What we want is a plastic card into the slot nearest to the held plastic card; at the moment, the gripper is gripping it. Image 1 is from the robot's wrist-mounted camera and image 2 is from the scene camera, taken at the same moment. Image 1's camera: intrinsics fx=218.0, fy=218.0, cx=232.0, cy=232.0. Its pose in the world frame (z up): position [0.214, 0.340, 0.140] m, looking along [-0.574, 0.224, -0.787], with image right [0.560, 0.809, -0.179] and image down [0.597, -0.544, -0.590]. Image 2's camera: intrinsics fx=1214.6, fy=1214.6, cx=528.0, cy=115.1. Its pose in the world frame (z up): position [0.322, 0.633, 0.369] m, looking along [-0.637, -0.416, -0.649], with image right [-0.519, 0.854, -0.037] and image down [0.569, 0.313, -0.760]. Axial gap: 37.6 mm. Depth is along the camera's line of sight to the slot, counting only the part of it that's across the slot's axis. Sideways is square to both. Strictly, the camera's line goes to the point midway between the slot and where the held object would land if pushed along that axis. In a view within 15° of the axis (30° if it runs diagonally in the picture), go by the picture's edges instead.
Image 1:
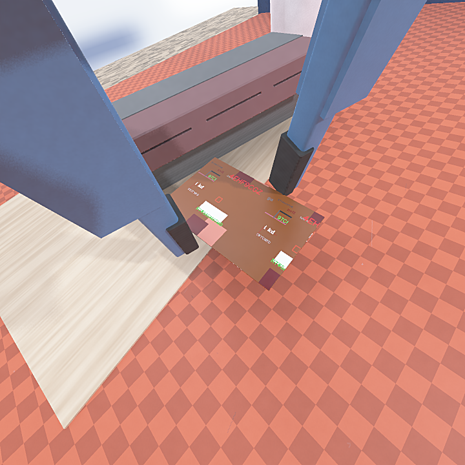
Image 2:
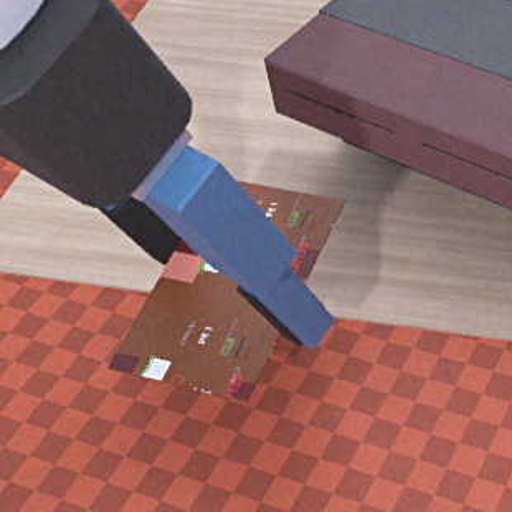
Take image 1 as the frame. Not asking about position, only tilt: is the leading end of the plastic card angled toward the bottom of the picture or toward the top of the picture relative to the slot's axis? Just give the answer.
Up
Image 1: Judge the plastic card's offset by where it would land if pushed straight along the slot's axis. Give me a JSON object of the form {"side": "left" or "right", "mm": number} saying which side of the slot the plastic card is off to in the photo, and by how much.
{"side": "right", "mm": 2.2}
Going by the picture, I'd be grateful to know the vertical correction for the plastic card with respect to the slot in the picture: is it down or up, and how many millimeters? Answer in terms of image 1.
Up, 11.0 mm
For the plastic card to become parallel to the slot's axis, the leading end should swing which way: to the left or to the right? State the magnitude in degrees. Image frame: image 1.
Right, 16°
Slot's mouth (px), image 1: (160, 144)
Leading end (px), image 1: (187, 180)
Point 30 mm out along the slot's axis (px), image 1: (177, 161)
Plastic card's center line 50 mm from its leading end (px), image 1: (245, 217)
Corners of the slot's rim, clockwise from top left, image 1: (127, 160), (190, 128), (190, 129), (128, 162)
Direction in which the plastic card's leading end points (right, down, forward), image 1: [-0.76, -0.53, 0.38]
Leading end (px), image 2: (280, 189)
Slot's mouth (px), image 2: (337, 111)
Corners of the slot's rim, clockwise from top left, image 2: (286, 89), (391, 130), (391, 133), (286, 92)
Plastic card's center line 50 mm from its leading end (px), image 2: (222, 297)
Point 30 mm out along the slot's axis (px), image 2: (288, 155)
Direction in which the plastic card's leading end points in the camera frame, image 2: [0.29, -0.74, 0.61]
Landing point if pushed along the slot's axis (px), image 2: (341, 132)
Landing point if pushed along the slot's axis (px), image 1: (166, 157)
